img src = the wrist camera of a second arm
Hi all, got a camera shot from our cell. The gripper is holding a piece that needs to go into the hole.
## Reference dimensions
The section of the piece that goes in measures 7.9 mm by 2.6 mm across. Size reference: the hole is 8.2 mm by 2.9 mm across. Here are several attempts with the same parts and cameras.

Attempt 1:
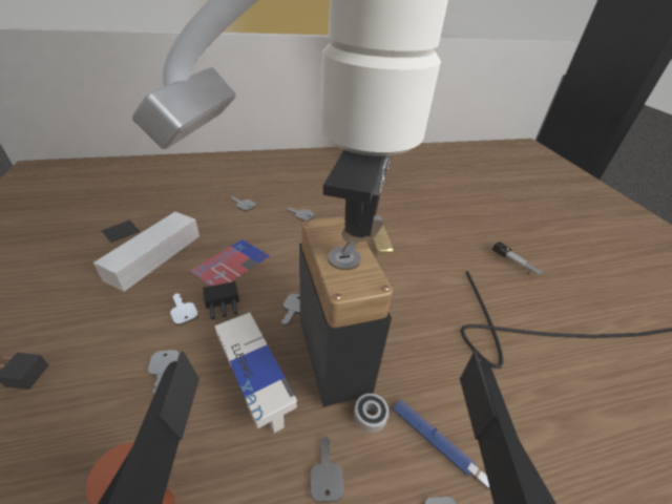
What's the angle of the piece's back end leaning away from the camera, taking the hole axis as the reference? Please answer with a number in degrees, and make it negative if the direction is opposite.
-14
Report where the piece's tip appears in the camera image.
(345,254)
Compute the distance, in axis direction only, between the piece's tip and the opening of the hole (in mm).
1 mm

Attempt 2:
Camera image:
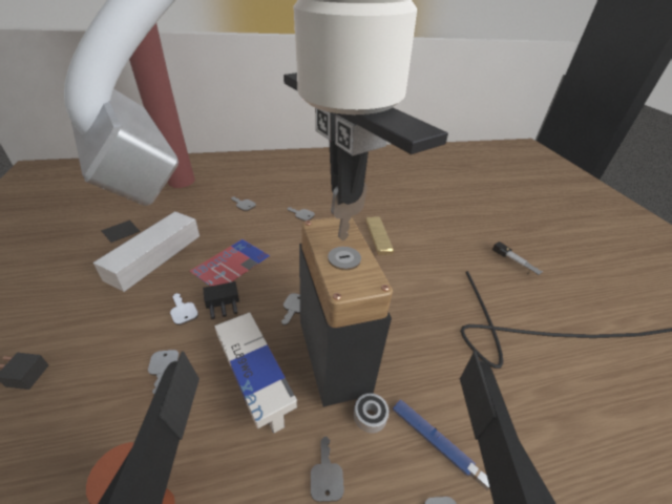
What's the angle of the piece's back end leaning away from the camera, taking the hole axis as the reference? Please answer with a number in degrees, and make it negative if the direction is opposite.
+1
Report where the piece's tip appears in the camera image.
(342,239)
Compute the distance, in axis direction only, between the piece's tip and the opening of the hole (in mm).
17 mm

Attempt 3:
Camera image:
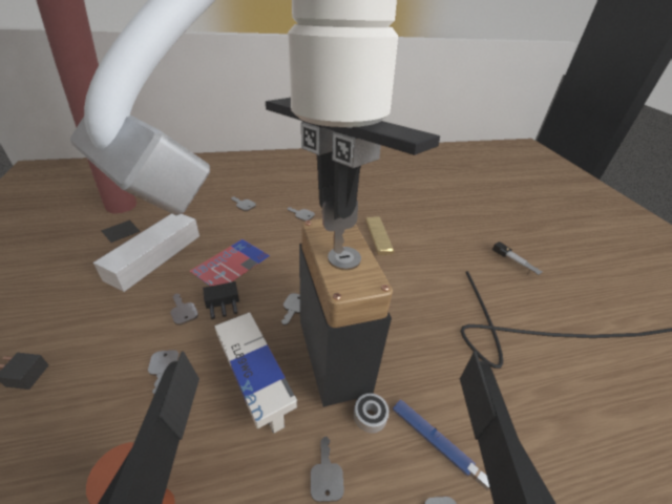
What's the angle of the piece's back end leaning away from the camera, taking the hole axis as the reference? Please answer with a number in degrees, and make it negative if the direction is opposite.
+6
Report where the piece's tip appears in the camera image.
(338,253)
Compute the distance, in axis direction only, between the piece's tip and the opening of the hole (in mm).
4 mm
